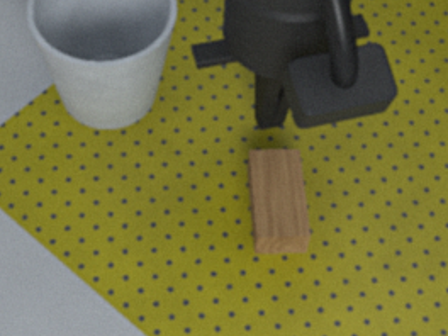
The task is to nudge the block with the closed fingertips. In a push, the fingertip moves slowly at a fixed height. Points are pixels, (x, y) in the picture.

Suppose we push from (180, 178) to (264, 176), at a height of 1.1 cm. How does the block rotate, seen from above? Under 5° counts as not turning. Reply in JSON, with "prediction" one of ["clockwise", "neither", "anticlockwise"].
{"prediction": "clockwise"}
